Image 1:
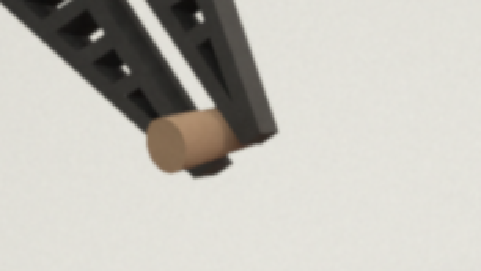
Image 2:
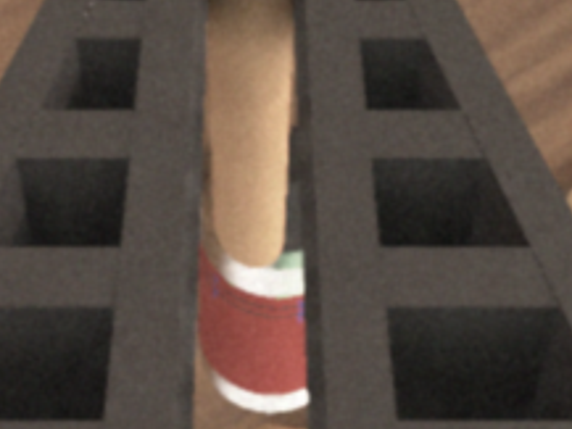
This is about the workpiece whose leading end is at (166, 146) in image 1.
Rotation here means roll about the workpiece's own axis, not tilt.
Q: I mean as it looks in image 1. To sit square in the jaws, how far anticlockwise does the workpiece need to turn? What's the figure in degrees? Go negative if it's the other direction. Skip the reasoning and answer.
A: +18
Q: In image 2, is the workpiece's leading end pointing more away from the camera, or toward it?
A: away
